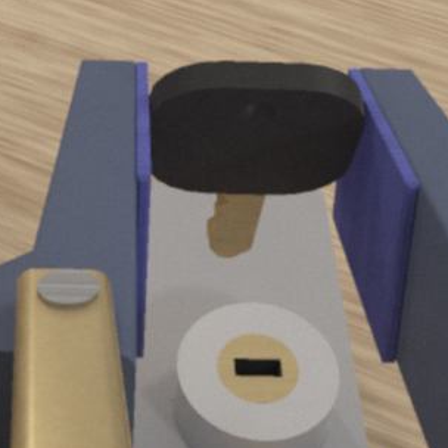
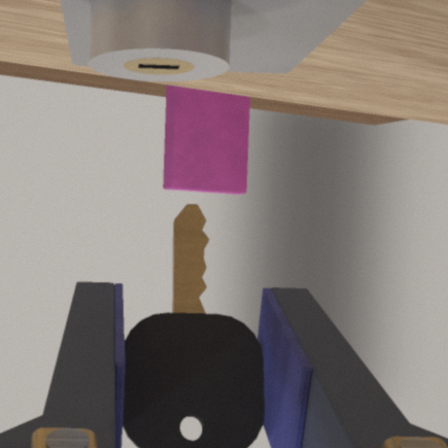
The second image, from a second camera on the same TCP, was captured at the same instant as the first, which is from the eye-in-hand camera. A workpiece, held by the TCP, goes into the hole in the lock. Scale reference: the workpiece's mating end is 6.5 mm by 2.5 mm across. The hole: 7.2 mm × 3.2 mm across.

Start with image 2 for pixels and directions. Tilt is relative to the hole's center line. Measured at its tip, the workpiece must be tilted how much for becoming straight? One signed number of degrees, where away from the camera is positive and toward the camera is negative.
-16.8°
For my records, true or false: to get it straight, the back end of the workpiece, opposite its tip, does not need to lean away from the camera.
False
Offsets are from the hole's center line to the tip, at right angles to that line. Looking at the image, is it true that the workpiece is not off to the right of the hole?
No
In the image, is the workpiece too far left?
No
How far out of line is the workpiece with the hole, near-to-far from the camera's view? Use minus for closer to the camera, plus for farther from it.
+2.6 mm
